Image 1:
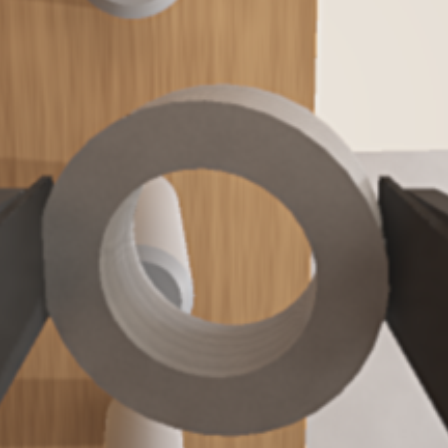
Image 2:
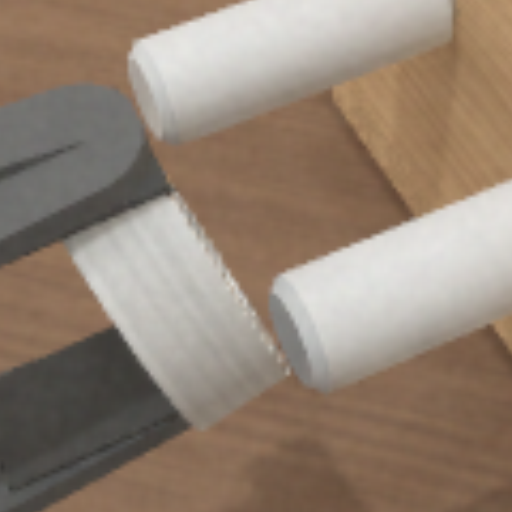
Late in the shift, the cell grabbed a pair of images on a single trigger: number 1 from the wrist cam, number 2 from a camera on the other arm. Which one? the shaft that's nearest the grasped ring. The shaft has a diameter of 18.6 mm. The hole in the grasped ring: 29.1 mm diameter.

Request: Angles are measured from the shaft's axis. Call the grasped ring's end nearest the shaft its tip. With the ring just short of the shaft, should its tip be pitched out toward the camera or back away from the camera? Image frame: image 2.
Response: Back away from the camera
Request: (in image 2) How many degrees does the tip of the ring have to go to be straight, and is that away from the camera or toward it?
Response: 13°, away from the camera
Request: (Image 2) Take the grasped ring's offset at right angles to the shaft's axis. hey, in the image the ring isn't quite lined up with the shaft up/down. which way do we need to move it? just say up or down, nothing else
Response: down
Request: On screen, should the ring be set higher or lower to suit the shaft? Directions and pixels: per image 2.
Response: lower
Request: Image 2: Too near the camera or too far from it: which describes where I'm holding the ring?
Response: Too near the camera.
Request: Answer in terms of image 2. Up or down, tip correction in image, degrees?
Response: Down 11°
